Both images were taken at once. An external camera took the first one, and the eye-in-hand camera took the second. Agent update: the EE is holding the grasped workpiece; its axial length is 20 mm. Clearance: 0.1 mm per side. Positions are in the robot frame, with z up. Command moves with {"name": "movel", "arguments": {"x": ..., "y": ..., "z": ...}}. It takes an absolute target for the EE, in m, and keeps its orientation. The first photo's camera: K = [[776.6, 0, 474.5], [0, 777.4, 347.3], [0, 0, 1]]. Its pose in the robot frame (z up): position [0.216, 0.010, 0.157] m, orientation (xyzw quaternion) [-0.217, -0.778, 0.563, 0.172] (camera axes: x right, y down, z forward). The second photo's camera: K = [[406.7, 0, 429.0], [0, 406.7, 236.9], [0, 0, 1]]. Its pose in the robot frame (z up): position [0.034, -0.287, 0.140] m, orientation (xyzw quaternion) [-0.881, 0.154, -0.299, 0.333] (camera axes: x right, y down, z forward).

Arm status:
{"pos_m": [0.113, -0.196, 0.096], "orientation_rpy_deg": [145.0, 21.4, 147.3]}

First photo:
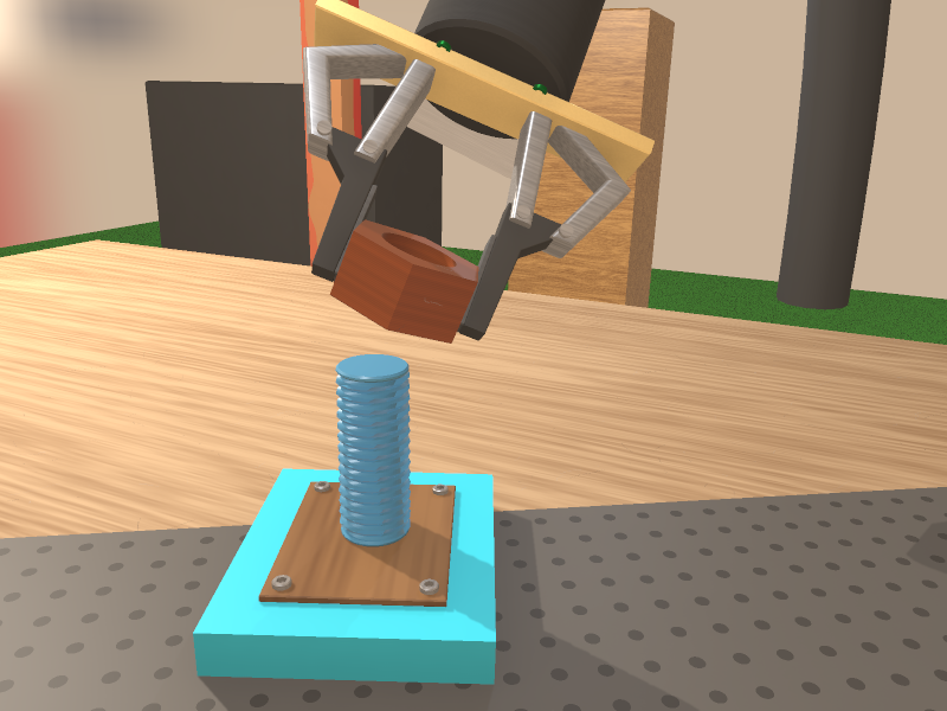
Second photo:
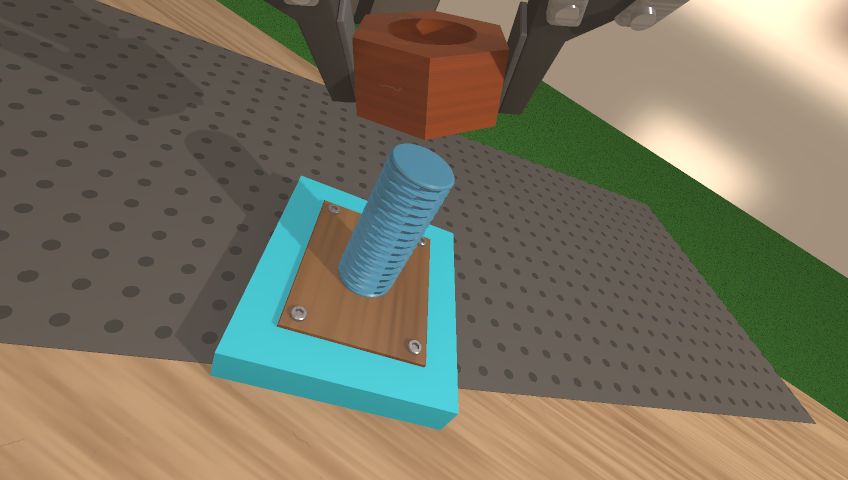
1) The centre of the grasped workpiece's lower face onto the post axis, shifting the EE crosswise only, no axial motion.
{"name": "movel", "arguments": {"x": 0.119, "y": -0.201, "z": 0.096}}
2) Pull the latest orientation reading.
[145.0, 21.4, 147.3]
